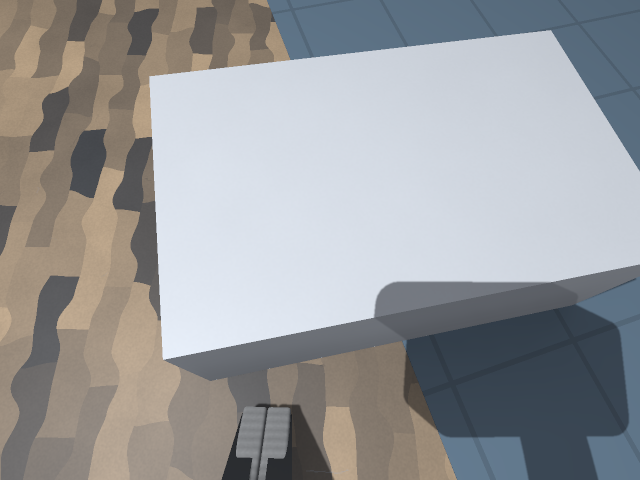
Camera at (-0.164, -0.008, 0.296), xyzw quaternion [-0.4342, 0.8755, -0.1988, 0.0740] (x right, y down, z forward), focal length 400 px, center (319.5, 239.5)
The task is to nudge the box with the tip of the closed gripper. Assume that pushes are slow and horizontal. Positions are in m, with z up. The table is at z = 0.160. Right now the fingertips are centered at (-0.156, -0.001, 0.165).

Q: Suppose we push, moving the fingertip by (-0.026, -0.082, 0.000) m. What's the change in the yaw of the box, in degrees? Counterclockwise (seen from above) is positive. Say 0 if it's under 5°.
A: 0

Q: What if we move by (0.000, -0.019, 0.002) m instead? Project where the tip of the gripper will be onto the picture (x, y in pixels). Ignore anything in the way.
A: (318, 374)

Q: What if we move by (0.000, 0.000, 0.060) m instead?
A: (239, 410)
